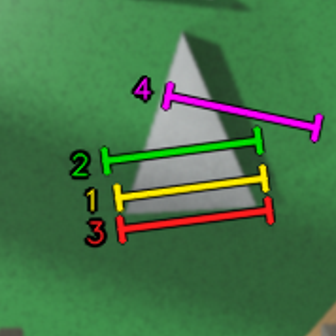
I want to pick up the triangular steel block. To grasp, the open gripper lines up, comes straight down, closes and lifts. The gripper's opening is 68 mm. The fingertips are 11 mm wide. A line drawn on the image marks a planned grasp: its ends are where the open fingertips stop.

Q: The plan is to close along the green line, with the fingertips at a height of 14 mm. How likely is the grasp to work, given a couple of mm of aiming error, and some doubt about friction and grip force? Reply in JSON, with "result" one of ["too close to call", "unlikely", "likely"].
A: {"result": "likely"}
